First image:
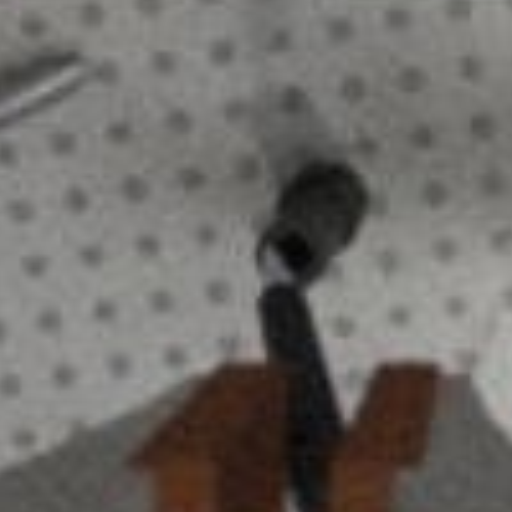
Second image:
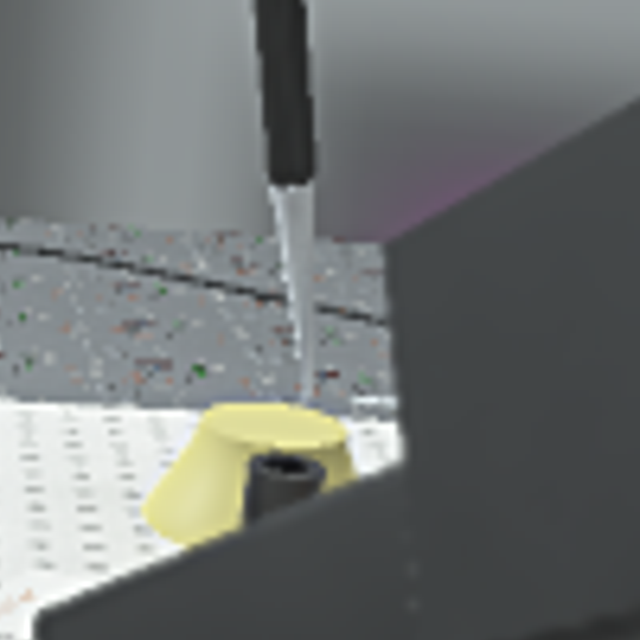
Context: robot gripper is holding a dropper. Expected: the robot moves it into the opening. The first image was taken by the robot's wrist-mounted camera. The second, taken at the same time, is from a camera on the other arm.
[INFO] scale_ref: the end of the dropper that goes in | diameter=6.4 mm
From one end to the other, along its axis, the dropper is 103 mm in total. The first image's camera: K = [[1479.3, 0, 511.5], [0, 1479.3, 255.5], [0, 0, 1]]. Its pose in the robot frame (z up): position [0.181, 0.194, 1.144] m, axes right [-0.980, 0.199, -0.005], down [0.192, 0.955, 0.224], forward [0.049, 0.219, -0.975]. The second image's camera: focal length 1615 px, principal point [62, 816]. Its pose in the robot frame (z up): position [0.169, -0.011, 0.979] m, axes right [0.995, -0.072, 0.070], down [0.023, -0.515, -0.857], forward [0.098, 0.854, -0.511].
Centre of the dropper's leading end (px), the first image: [268, 249]
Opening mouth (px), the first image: [291, 255]
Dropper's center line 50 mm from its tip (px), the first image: [291, 341]
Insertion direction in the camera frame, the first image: [0.00, -0.22, 0.97]
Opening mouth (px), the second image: [287, 465]
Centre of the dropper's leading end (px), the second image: [309, 398]
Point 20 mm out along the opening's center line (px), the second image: [305, 342]
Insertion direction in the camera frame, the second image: [-0.07, 0.86, 0.51]
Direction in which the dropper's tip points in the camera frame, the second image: [0.15, 0.88, 0.46]
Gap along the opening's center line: 12.4 mm
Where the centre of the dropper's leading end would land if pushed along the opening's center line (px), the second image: [298, 474]
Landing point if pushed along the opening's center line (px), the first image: [280, 233]
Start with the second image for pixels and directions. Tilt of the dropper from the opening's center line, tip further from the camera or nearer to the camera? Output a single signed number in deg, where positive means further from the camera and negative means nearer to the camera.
-1
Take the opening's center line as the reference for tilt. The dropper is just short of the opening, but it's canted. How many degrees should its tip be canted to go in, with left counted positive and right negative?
+13°
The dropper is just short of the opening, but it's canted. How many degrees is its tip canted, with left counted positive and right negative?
-13°
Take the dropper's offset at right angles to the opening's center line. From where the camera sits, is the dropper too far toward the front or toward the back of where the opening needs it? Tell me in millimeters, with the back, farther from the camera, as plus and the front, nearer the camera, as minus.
-3.7 mm
